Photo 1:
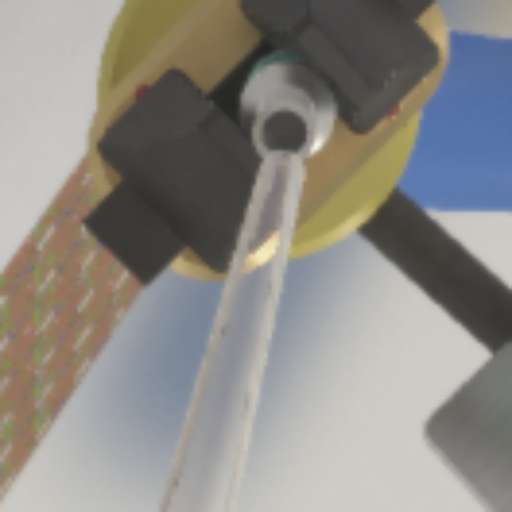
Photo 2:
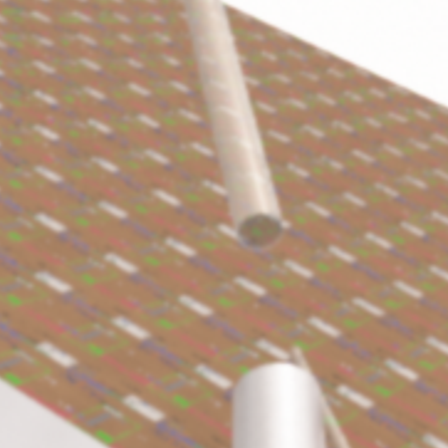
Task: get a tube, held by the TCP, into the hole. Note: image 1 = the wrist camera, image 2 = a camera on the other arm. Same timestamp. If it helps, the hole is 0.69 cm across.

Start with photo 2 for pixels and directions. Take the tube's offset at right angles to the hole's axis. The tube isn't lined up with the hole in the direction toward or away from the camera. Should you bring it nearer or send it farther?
Farther
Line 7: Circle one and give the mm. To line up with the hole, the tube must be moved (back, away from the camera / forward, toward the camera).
Back, away from the camera, 1.5 mm
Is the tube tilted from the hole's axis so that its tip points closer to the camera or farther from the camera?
farther
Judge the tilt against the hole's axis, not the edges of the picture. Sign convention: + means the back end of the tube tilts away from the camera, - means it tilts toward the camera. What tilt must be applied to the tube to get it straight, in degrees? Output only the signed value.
+3
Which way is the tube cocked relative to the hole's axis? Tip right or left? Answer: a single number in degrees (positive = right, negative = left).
8
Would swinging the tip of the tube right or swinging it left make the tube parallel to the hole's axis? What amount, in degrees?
8° left
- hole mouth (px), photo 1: [284, 133]
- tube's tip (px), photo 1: [282, 172]
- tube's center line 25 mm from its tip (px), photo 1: [268, 226]
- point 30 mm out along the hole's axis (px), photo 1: [281, 155]
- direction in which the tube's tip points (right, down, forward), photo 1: [0.10, -0.49, 0.87]
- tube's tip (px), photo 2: [260, 231]
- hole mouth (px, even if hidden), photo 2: [277, 397]
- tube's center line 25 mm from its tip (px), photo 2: [233, 124]
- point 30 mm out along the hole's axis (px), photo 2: [272, 240]
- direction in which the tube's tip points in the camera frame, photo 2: [0.23, 0.73, -0.64]
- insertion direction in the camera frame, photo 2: [0.09, 0.70, -0.71]
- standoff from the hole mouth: 29.7 mm
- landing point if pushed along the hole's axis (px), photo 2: [262, 387]
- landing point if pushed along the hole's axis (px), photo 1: [284, 148]
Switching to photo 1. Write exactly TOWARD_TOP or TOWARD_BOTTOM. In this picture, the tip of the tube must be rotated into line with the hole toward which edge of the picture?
TOWARD_BOTTOM
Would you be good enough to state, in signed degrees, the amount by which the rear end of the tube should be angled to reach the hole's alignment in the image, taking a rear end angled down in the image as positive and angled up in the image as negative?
-8°
